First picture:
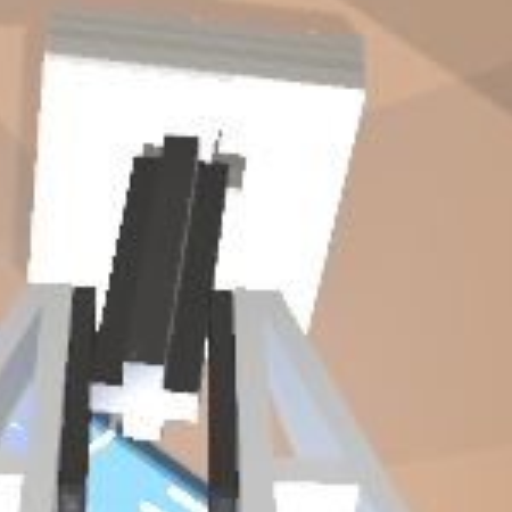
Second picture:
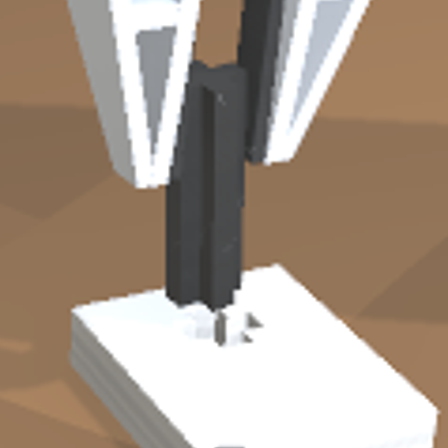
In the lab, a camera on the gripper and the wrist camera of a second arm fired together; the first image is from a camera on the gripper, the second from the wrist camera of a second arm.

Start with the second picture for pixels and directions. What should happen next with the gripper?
Swing the grasped workpiece's tail end 3 degrees right, pivoting on its tip. Roll it 5 degrees clockwise, as seen from its tail end. Move the grasped workpiece 2.4 mm right and 1.5 mm toward the camera. Then push it straight in.
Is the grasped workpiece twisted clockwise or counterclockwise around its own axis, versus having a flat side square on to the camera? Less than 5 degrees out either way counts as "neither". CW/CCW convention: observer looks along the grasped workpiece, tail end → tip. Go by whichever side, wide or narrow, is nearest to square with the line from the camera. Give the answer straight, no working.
counterclockwise
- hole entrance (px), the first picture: (193,169)
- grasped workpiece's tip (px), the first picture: (181,172)
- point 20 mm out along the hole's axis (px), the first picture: (184,306)
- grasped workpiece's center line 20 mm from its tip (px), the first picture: (157,313)
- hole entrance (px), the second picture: (220,324)
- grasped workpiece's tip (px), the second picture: (204,292)
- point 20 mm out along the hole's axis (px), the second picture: (231,187)
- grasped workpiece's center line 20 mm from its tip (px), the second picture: (205,155)
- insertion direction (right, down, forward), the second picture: [0.03, 0.83, 0.55]
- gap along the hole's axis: 3.8 mm
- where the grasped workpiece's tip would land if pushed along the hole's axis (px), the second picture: (202,317)
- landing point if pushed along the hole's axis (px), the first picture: (182,148)
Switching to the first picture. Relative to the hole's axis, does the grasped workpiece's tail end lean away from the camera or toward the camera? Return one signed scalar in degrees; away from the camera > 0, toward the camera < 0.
0
